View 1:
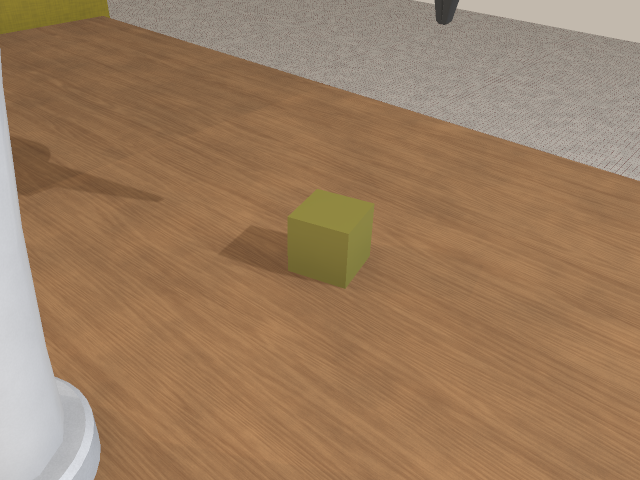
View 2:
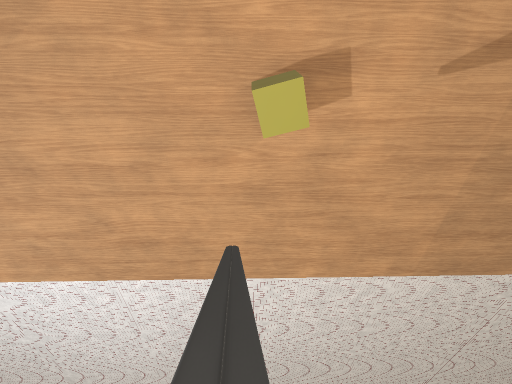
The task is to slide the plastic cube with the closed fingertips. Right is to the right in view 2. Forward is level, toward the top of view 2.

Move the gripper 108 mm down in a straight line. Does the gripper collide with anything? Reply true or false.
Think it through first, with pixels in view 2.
Path of the gripper's tip: (232, 248) to (239, 162)
Height above the table: 160 mm to 52 mm
Nothing is in the way.
Answer: false
